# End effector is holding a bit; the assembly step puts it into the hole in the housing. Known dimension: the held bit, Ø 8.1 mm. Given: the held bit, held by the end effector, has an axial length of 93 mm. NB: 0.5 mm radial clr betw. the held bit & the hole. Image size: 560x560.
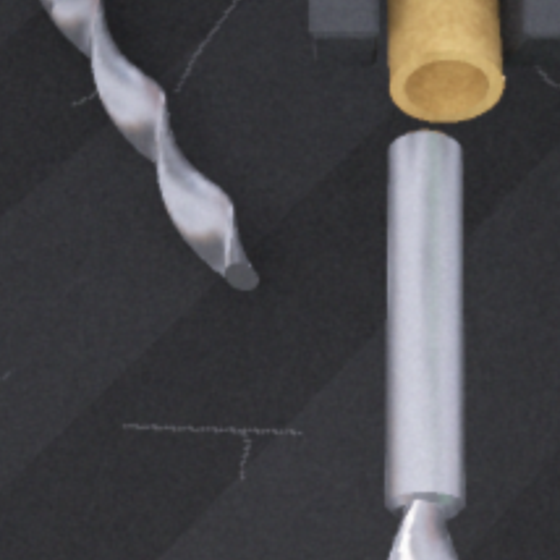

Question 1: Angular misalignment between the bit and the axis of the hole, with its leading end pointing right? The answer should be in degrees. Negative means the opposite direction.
2
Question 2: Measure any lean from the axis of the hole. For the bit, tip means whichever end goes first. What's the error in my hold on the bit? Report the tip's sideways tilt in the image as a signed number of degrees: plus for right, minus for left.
2°
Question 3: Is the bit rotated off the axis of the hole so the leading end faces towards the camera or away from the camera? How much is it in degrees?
Towards, 1°
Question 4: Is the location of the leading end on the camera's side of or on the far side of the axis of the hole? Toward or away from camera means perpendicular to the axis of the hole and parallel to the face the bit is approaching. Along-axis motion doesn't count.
Far side
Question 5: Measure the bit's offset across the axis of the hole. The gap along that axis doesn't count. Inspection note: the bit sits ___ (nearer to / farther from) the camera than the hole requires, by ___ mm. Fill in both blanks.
Farther from, 4 mm
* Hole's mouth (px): (446, 87)
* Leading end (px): (425, 147)
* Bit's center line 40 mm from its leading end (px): (425, 495)
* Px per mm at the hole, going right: 9.3
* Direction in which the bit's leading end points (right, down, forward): [-0.01, -0.96, 0.29]
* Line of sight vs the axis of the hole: 53°
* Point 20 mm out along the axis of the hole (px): (455, 252)
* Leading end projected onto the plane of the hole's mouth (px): (423, 111)
